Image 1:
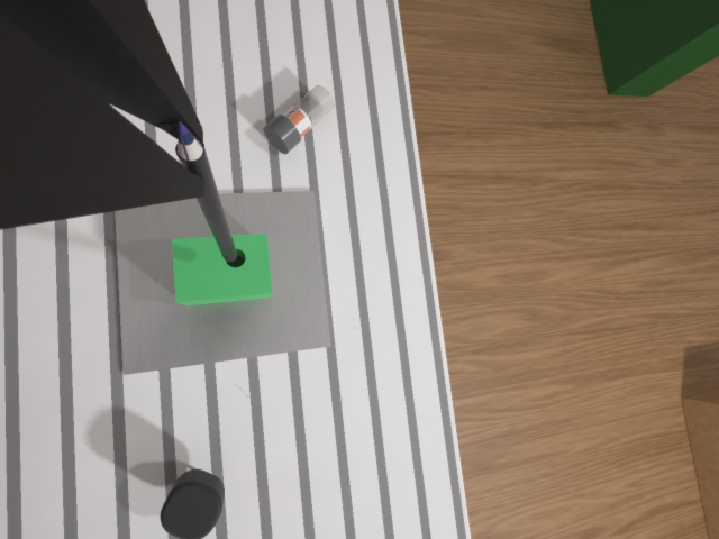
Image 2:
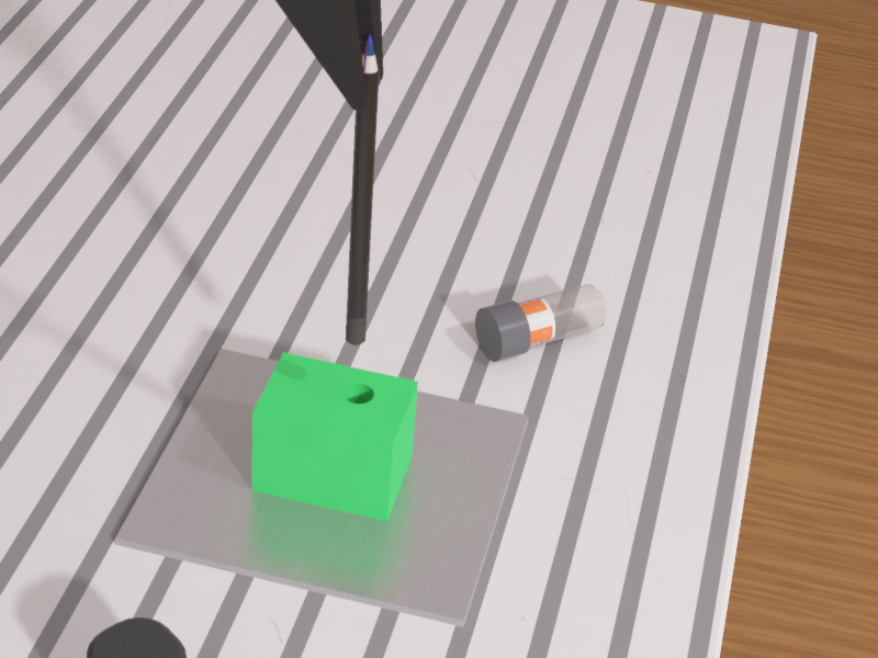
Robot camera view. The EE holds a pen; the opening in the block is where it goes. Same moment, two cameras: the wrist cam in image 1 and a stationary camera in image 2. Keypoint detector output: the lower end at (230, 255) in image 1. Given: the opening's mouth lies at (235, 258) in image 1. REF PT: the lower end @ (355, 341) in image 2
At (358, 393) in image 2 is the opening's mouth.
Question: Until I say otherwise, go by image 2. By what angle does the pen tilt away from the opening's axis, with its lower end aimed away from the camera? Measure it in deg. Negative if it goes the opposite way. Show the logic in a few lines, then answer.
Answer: If it were straight, the pen would be seen about 51° from end-on
It's seen about 56° from end-on
Its top leans 56 - 51 = 5° further from the camera, so its lower end points nearer to the camera
=> -5
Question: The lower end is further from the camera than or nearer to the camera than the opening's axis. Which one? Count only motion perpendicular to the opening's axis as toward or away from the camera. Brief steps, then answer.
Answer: Lower end at (355, 341), opening at (358, 393)
Gap along the axis ≈ 28.9 mm
Pushed straight in, it lands at (352, 397)
Its miss has a component of 4.4 px nearer to the camera
Scale that way ≈ 1.67 px/mm
Offset = 4.4 / 1.67 = 2.6 mm
=> Nearer
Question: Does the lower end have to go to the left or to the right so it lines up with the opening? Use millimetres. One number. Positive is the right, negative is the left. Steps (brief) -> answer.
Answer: Lower end at (355, 341), opening at (358, 393)
Gap along the axis ≈ 28.9 mm
Pushed straight in, it lands at (352, 397)
Its miss has a component of 6.1 px to the left
Scale that way ≈ 2.54 px/mm
Offset = 6.1 / 2.54 = 2.4 mm
=> +2.4
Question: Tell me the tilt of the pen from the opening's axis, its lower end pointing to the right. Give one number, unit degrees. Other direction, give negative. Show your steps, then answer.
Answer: Lower end at (355, 341)
50 mm back along its center line: (360, 228)
If it were straight, that would be at (361, 235)
The difference has a component of 0.7 px to the left
At about 2.73 px/mm, that's 0.7 / 2.73 = 0.3 mm
Its top leans asin(0.3 / 50) = 0° that way
=> 0
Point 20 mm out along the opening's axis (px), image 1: (233, 252)
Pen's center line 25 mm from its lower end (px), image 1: (225, 242)
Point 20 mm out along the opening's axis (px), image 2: (360, 354)
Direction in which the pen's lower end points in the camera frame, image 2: [-0.07, 0.83, 0.55]
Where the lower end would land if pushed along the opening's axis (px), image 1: (232, 263)
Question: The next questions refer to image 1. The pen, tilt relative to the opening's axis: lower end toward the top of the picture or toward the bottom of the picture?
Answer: Down
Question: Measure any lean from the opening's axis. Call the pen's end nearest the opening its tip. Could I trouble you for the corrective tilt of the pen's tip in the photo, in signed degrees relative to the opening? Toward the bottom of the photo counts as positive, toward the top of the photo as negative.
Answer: -5°
